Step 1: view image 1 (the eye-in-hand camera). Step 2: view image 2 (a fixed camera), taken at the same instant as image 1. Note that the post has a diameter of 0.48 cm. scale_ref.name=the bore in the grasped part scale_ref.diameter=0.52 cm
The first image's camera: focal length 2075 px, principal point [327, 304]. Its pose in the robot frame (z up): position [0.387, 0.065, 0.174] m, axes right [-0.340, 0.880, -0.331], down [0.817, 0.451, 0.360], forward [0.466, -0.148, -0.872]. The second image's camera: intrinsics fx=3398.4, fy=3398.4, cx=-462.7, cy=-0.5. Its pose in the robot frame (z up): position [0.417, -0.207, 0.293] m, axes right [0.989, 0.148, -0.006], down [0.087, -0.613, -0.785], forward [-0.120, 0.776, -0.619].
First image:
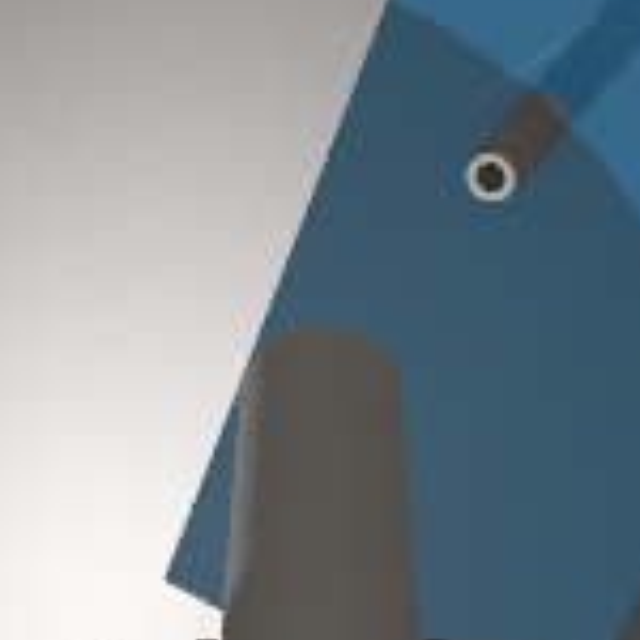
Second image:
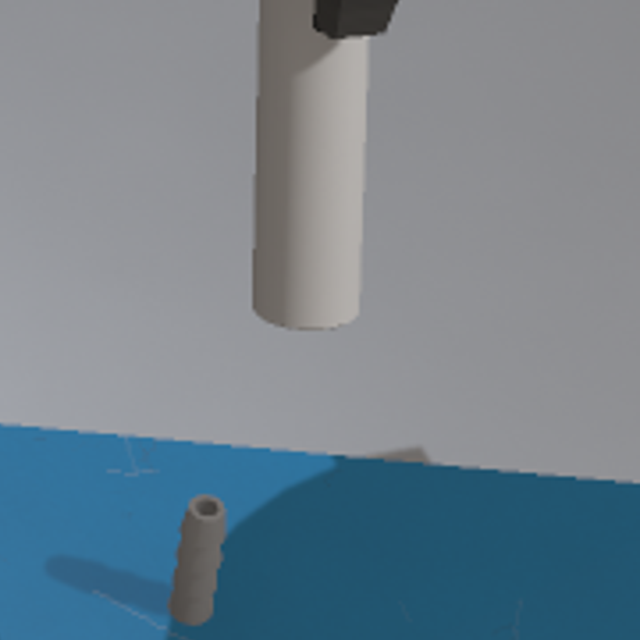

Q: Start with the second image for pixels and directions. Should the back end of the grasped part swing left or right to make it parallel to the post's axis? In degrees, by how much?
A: Right, 8 degrees
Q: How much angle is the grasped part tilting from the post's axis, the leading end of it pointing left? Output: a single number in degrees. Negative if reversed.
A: -8
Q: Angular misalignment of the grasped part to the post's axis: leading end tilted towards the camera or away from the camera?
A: Towards
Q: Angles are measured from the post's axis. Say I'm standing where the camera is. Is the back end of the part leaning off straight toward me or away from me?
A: Away
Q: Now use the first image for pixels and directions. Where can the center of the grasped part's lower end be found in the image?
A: [321, 396]
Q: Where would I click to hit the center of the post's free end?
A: [490, 177]
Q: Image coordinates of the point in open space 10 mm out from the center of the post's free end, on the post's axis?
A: [454, 220]
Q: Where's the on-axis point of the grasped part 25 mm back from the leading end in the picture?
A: [320, 607]
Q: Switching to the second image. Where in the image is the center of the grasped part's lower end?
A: [305, 309]
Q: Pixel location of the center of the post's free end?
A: [206, 507]
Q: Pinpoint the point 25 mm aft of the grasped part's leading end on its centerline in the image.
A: [312, 73]
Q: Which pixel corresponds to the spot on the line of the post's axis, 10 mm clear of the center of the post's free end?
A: [218, 440]
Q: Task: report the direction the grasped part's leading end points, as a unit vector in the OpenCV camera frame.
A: [0.05, 0.94, 0.32]
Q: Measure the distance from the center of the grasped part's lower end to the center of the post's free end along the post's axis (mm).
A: 30.1 mm
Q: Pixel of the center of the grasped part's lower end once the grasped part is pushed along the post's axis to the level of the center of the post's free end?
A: [267, 519]
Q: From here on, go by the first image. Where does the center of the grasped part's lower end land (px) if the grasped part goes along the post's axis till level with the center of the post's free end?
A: [451, 241]
